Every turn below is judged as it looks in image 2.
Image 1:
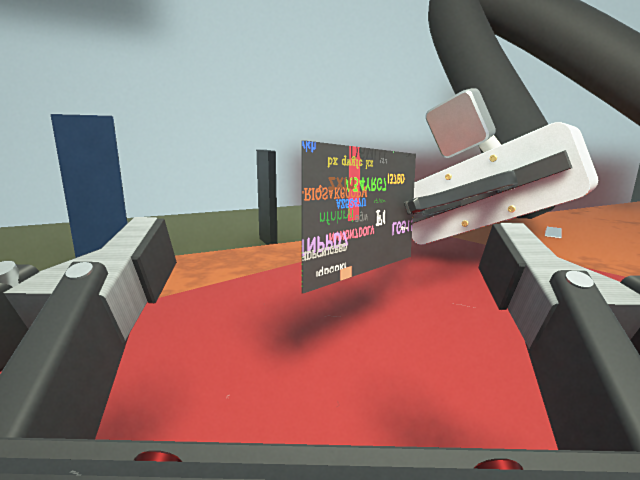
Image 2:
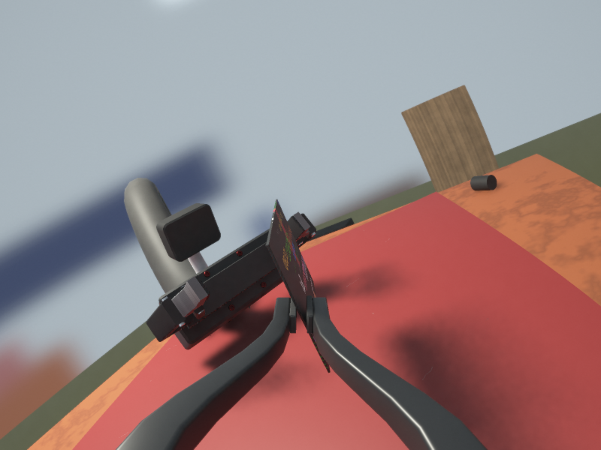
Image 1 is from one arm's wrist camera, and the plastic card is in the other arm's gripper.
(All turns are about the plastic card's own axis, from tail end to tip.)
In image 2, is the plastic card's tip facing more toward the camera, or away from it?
away
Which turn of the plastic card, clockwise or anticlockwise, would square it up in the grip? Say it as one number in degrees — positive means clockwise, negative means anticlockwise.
22.5
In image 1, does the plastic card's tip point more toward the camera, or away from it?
toward
